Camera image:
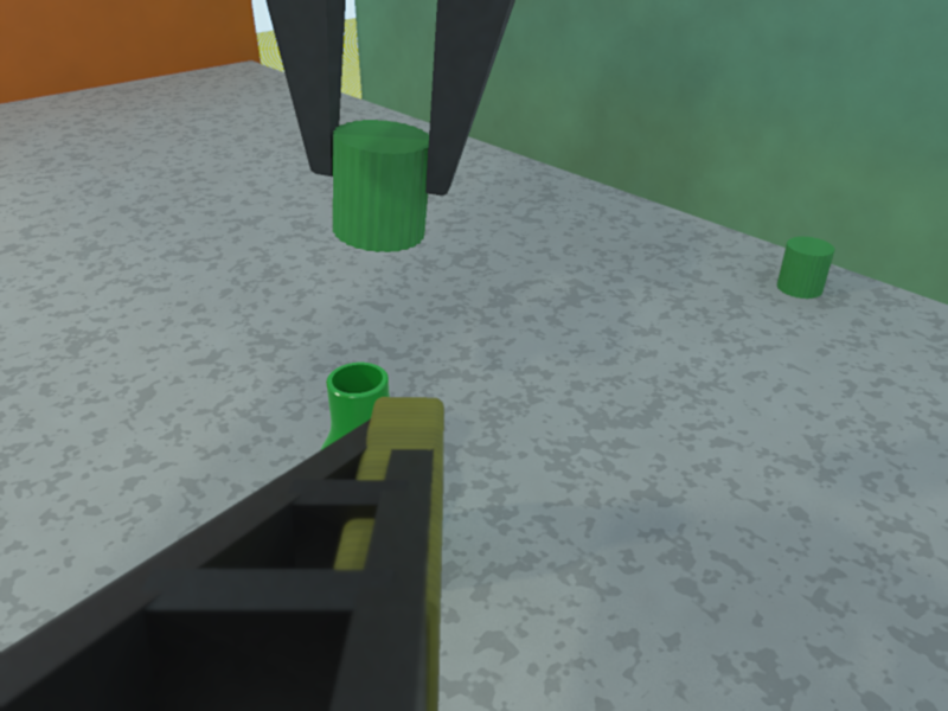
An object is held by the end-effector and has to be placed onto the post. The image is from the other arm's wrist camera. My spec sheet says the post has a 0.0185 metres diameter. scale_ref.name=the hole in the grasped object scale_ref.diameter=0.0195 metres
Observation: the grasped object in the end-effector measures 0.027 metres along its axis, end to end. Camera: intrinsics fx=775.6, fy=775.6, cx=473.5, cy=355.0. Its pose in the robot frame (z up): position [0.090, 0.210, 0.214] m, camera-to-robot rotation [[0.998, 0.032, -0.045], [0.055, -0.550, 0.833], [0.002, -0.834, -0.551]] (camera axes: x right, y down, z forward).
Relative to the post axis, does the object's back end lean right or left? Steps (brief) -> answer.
Leading end at [378, 231]
20 mm back along its center line: [382, 161]
If it were straight, that would be at [373, 160]
The difference has a component of 8.4 px right
At about 3.86 px/mm, that's 8.4 / 3.86 = 2.2 mm
Its back end leans asin(2.2 / 20) = 6° that way, so its leading end points left
=> right

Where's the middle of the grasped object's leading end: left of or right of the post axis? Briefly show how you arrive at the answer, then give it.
Leading end at [378, 231], post at [357, 378]
Gap along the axis ≈ 44.6 mm
Pushed straight on, it lands at [388, 365]
Its miss has a component of 32.1 px right
Scale that way ≈ 3.33 px/mm
Offset = 32.1 / 3.33 = 9.6 mm
=> right

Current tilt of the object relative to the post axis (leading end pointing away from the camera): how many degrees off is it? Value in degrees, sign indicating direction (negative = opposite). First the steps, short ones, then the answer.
If it were straight, the object would be seen about 66° from end-on
It's seen about 64° from end-on
Its back end leans 66 - 64 = 2° closer to the camera, so its leading end points farther from the camera
=> +2

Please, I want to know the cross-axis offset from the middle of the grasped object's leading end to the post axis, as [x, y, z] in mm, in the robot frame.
[-8.2, -7.6, 0.0]

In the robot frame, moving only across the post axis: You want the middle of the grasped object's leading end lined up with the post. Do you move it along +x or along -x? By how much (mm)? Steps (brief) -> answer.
Move right ≈ -9.6 mm, along [0.98, 0.21, 0.00]
Move farther from the camera ≈ -5.7 mm, along [-0.21, 0.98, 0.00]
x: -9.6 × 0.98 + -5.7 × -0.21 = -8.2 mm
=> -x, 8.2 mm

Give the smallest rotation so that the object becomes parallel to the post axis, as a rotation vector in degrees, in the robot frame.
[0, -6, 0]

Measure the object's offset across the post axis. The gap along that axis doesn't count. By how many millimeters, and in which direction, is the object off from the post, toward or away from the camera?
5.7 mm away from the camera

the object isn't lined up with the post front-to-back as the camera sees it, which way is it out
back, away from the camera

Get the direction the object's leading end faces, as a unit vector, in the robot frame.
[-0.11, 0.01, -0.99]
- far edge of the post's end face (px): [356, 361]
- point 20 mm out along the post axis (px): [351, 321]
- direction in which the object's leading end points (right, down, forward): [-0.11, 0.82, 0.56]
